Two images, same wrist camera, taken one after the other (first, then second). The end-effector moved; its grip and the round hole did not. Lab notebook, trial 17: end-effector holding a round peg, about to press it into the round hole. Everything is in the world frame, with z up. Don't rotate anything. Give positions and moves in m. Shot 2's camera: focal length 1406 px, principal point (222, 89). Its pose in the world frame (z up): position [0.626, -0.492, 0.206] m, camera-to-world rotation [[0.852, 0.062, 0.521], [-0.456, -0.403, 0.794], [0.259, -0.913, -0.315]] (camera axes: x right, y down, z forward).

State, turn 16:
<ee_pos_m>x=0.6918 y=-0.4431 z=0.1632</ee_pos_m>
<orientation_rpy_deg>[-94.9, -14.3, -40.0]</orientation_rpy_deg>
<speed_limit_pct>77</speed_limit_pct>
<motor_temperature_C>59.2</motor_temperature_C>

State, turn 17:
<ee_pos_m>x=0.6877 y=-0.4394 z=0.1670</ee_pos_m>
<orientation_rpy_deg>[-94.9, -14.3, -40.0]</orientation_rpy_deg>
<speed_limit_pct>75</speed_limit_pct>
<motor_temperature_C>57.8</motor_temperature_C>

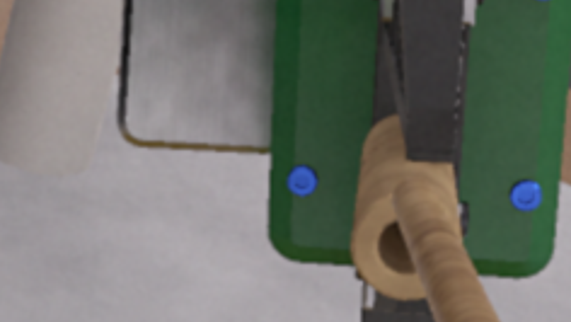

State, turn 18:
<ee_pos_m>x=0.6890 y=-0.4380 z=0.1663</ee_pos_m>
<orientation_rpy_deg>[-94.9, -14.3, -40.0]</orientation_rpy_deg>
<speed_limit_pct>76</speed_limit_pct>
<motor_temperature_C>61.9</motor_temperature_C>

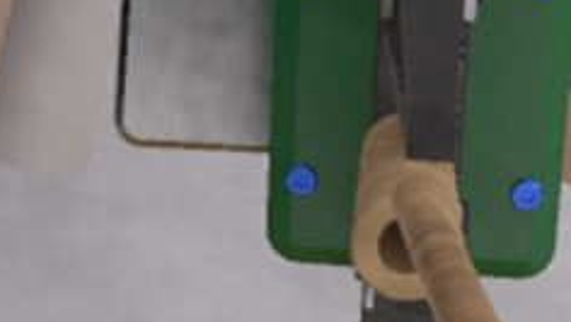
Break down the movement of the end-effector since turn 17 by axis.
x=0.0013 y=0.0014 z=-0.0007
